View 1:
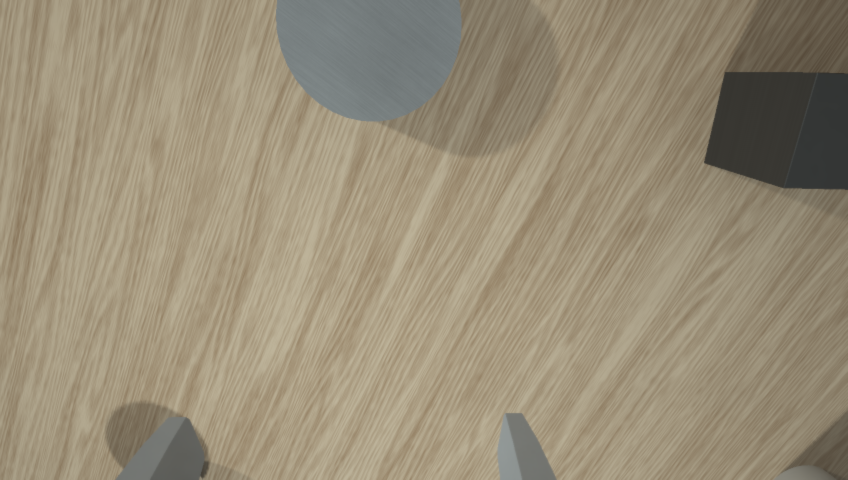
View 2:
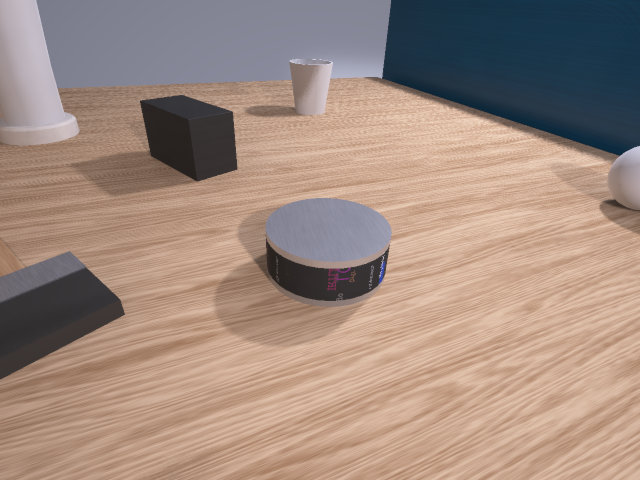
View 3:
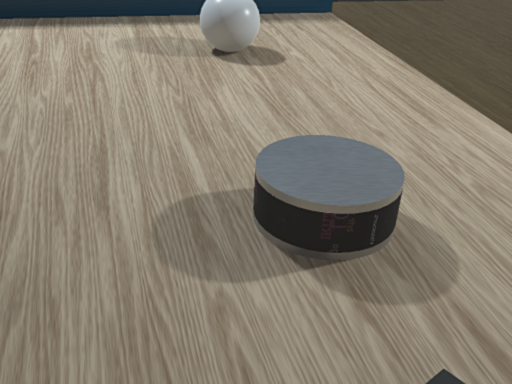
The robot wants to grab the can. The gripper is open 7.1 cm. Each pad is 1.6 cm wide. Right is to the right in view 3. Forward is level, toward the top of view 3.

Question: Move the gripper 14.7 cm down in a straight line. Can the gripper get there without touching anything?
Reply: Yes
